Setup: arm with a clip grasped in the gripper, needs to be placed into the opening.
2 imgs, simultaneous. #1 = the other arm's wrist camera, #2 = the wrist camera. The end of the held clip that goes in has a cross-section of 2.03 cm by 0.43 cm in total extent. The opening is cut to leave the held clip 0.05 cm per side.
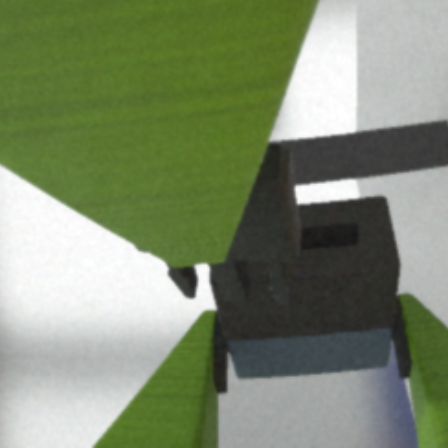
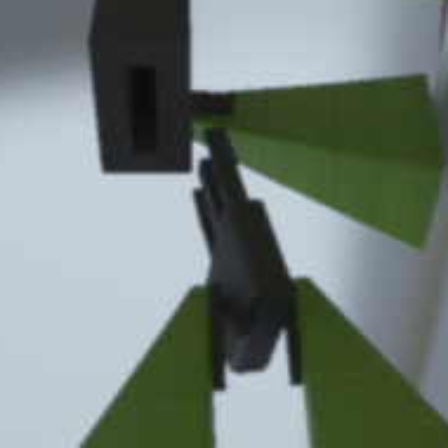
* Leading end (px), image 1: (237, 291)
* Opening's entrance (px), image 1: (302, 238)
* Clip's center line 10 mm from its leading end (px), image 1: (228, 268)
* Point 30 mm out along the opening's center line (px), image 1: (292, 120)
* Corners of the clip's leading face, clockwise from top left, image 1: (188, 276), (291, 282), (289, 305), (184, 298)
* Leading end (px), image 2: (208, 162)
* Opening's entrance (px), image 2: (142, 111)
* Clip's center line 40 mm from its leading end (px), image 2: (260, 330)
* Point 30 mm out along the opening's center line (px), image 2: (135, 230)
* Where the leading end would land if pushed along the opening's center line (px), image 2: (207, 155)
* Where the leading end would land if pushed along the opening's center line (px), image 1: (239, 296)
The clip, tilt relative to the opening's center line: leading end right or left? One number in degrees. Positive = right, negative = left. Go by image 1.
2.6
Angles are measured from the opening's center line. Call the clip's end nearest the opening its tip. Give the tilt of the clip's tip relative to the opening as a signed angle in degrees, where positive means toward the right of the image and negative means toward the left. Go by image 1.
+2.6°
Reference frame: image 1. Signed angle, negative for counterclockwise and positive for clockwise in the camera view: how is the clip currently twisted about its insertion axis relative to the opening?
8.2°
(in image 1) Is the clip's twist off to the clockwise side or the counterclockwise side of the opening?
clockwise
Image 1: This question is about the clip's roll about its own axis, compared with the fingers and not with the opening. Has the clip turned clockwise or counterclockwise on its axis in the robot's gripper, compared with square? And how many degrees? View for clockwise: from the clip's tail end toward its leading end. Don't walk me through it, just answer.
Clockwise, 13.0°
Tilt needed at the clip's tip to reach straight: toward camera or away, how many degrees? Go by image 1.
Toward, 10.5°
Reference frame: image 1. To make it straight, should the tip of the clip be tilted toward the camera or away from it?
The tip should be tilted 10.5° toward the camera.
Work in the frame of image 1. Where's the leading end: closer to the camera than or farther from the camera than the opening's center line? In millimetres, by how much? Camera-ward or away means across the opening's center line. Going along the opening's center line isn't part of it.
Closer, 11 mm
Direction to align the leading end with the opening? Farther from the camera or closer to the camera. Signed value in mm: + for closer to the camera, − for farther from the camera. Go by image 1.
-11
